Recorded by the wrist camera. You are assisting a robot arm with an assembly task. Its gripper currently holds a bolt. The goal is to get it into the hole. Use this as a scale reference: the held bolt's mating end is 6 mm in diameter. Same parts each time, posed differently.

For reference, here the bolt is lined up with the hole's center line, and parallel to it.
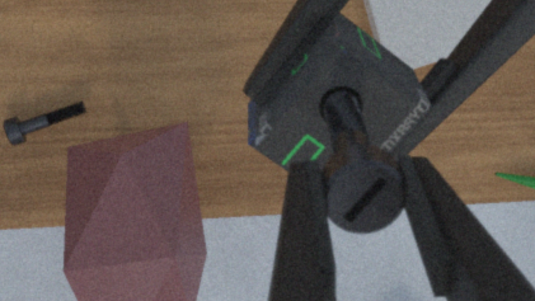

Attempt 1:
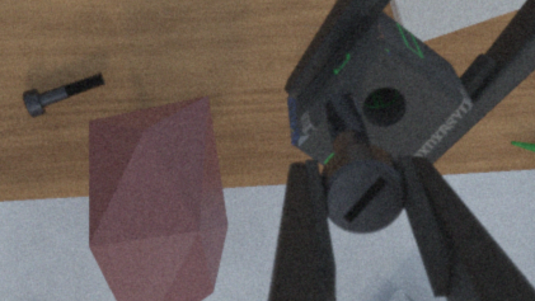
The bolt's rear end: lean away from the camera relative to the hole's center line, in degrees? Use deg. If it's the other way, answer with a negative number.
-3
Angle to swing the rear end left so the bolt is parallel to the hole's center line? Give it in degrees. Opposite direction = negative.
1
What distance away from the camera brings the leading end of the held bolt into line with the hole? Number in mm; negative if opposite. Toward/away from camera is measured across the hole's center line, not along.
2.4
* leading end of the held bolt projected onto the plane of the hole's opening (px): [341, 106]
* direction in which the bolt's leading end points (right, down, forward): [-0.07, -0.40, 0.91]

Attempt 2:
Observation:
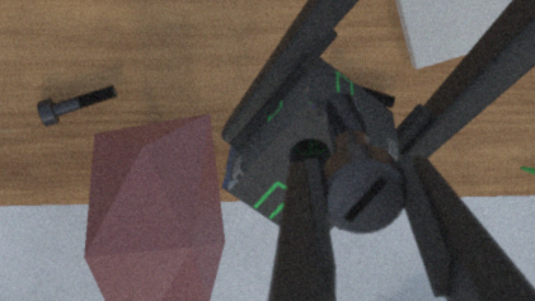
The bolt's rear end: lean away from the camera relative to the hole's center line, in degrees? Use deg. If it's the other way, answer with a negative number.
-3
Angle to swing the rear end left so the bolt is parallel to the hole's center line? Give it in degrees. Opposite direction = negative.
5
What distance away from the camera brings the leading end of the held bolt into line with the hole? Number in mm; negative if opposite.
9.8
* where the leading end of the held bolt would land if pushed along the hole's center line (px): [341, 106]
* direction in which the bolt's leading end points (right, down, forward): [-0.07, -0.40, 0.91]
